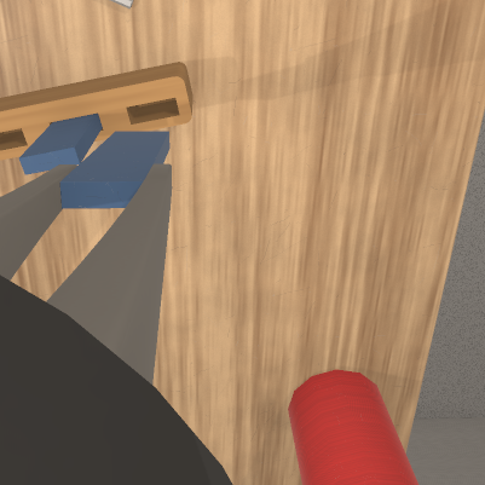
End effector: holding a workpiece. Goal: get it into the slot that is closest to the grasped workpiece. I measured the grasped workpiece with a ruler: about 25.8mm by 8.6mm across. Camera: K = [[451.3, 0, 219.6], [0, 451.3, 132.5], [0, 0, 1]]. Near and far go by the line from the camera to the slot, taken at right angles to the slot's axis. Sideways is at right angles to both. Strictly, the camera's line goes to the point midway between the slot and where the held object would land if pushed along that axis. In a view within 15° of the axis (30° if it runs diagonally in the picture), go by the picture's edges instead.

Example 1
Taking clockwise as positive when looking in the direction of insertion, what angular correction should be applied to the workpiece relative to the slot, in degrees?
-11°

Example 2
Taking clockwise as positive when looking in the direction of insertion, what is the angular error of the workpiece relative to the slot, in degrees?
11°

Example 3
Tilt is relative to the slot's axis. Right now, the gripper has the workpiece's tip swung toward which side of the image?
Right

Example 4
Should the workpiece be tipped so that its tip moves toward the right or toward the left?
Its tip should move toward the left.

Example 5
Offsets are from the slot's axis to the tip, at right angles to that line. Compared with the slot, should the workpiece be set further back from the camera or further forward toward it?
Further forward

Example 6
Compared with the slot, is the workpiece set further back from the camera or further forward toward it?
Further back

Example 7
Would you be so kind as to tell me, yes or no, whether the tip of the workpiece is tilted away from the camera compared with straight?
Yes

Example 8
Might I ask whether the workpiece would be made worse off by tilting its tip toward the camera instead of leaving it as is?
No
